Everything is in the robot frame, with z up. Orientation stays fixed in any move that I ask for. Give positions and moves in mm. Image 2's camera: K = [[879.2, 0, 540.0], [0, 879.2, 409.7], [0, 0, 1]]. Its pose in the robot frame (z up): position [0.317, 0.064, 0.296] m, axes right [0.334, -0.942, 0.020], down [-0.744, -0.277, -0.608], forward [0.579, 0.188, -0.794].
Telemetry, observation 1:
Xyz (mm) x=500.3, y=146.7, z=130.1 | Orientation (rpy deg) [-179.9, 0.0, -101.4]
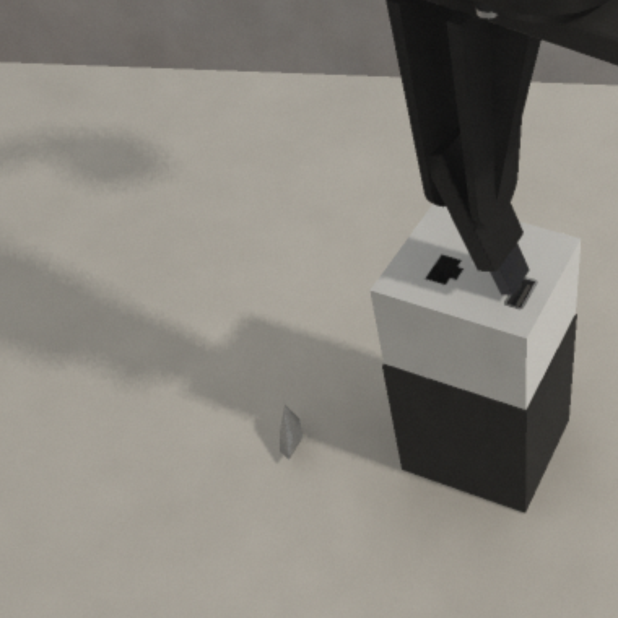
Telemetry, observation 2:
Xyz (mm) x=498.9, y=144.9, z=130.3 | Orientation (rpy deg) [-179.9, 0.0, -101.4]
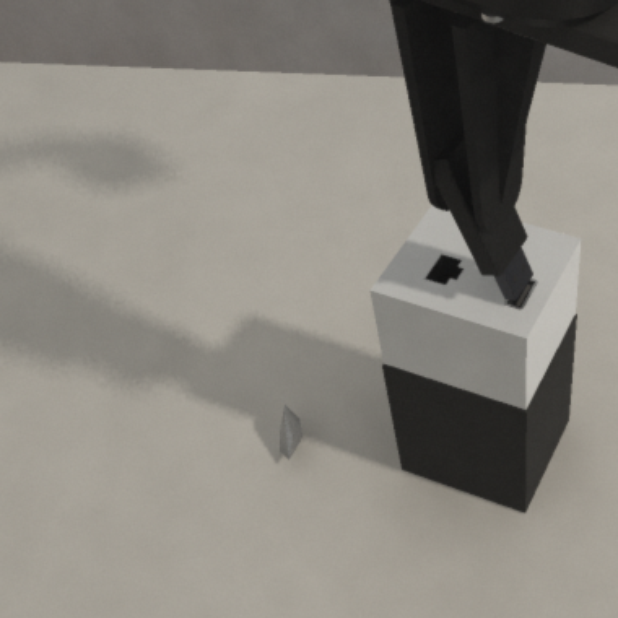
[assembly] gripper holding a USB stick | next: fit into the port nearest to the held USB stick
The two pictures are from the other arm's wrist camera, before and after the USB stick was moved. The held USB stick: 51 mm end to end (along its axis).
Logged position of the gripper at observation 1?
x=500.3, y=146.7, z=130.1

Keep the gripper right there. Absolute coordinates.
x=498.9, y=144.9, z=130.3
